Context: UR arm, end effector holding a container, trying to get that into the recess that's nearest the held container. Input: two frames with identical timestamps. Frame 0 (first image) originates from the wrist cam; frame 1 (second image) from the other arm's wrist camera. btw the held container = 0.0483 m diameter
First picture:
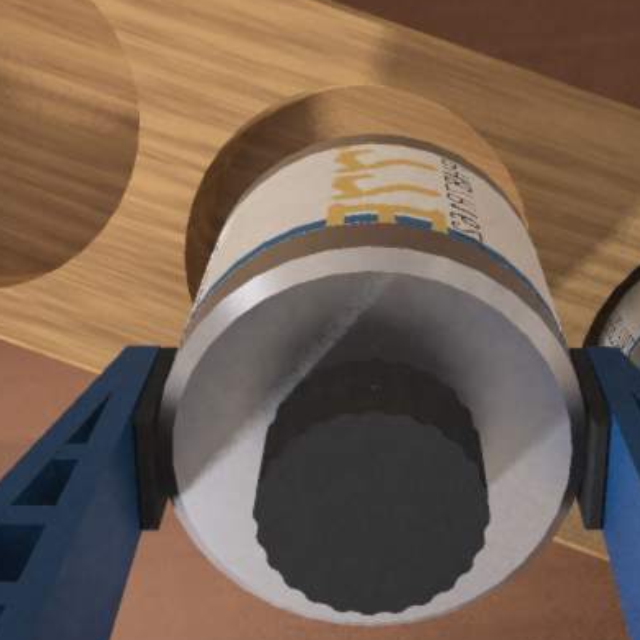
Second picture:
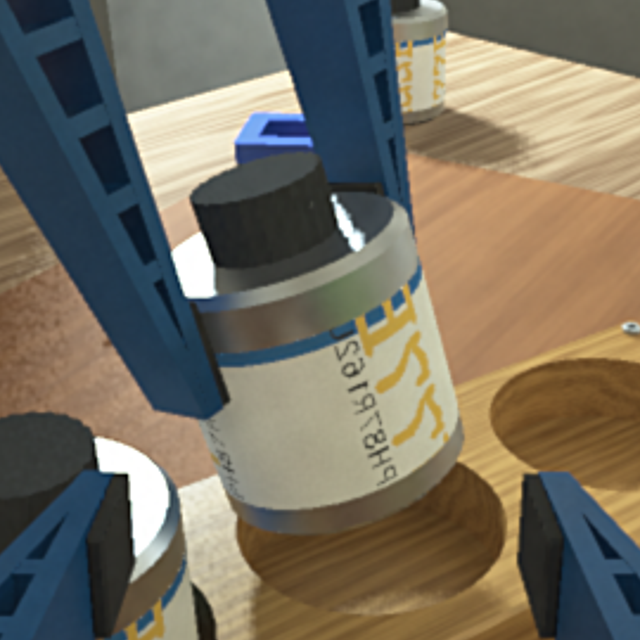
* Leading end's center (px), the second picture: x=347, y=466
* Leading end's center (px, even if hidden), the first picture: x=375, y=287
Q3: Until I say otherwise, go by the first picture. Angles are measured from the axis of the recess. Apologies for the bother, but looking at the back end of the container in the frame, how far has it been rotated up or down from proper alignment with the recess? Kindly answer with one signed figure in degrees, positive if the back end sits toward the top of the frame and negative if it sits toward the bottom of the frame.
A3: -14.0°
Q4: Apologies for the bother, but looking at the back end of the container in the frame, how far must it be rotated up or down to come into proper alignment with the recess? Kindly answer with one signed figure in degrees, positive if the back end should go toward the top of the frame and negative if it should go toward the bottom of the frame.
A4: +14.0°
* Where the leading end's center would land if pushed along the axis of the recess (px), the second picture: x=348, y=526
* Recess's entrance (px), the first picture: x=356, y=258
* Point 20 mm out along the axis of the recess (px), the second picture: x=370, y=439
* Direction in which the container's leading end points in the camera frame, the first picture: [-0.02, -0.34, 0.94]
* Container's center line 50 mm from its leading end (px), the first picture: x=372, y=460
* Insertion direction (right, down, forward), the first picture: [0.07, -0.10, 0.99]
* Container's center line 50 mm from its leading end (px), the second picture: x=273, y=235
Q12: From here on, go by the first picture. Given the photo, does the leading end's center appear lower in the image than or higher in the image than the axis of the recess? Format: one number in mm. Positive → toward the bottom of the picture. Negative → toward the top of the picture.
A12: 2.4
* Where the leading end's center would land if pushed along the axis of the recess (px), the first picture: x=384, y=273
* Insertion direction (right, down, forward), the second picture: [0.02, 0.86, 0.51]
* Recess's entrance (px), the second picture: x=371, y=519
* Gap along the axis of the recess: 14.9 mm
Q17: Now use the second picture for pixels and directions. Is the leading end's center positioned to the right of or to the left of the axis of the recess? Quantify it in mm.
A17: Left, 4.7 mm
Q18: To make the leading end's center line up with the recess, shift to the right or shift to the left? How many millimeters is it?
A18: Right, 4.7 mm
